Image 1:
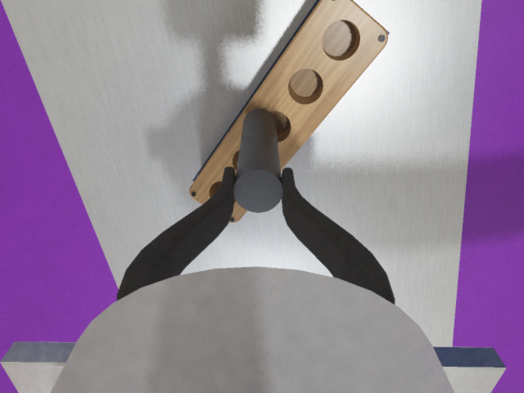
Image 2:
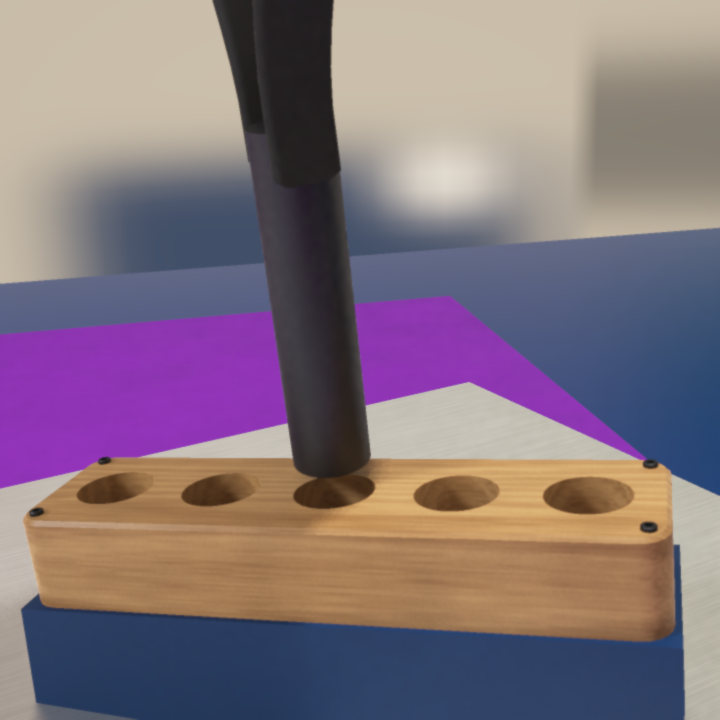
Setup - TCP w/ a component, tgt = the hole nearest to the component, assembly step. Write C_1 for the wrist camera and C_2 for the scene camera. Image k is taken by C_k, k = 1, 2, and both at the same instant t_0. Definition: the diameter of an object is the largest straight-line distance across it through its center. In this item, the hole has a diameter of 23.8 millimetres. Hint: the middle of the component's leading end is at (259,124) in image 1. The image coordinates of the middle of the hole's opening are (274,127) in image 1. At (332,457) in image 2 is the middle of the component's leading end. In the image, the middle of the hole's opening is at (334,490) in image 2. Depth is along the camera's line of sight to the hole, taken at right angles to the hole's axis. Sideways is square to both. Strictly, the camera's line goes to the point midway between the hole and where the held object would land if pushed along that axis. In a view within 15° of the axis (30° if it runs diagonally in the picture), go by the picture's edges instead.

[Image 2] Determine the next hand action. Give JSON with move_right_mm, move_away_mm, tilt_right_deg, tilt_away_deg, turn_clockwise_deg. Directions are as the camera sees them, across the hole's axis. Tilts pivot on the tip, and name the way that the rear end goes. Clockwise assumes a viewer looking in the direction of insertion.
{"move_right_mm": -0.6, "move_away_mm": -10.9, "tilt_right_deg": 0, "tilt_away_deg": 8, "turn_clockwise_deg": 0}
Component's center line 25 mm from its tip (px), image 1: (259,136)
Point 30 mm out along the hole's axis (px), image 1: (270,140)
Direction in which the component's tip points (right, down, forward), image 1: [0.00, -0.50, 0.87]
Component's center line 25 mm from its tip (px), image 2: (322,381)
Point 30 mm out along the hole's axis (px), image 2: (321,392)
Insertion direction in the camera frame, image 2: [0.11, 0.95, 0.28]
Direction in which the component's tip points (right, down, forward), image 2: [0.10, 0.91, 0.40]
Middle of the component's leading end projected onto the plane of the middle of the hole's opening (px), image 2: (334,476)
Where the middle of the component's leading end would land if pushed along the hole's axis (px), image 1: (260,122)
